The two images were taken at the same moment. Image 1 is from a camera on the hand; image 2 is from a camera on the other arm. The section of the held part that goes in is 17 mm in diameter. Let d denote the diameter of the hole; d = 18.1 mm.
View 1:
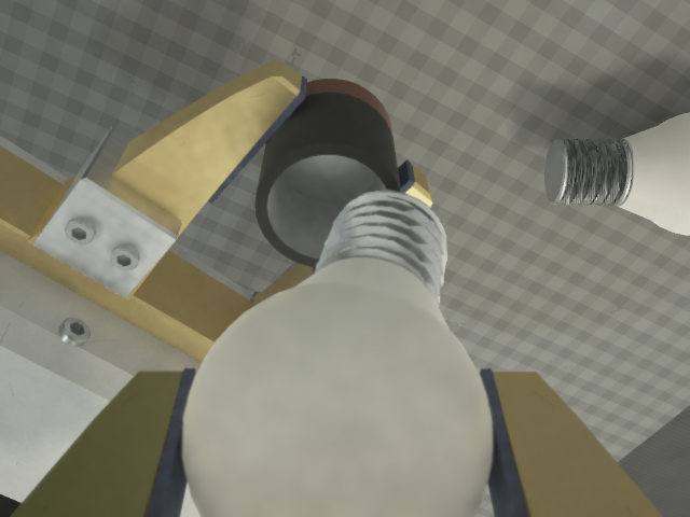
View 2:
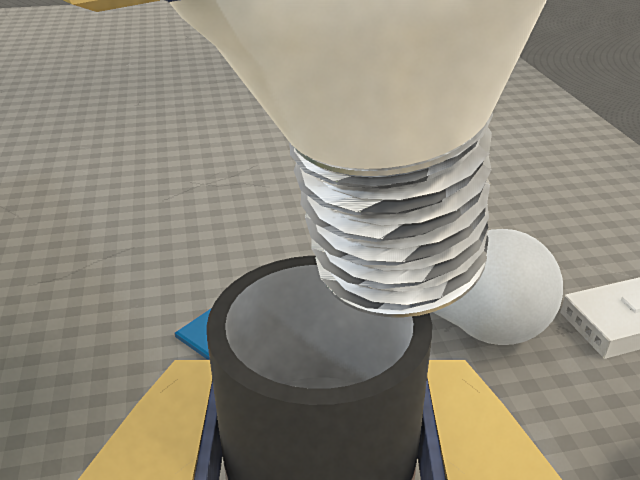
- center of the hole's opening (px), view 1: (328, 209)
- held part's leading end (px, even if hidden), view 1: (390, 238)
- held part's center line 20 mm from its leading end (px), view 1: (365, 328)
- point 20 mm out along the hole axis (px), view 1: (326, 295)
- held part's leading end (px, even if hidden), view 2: (401, 257)
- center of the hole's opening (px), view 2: (319, 319)
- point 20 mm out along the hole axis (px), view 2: (318, 127)
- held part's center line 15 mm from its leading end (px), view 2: (387, 127)
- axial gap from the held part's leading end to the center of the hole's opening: 4.3 mm
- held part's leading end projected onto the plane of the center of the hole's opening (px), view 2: (398, 292)
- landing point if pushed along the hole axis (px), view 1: (388, 221)
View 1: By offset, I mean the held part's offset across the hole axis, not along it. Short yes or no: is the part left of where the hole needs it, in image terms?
No
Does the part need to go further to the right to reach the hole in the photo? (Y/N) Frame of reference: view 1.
N
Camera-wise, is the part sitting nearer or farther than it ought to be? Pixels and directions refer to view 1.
farther
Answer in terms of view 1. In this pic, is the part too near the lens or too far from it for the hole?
Too far
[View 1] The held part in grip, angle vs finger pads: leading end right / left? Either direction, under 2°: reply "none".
right
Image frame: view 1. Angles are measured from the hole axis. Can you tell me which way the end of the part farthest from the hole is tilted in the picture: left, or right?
Left
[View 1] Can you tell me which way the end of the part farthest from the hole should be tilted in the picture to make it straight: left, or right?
Right
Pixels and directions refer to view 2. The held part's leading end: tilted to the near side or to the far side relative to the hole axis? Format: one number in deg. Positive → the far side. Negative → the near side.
8.5
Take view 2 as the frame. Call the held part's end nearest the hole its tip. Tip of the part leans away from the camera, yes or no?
Yes
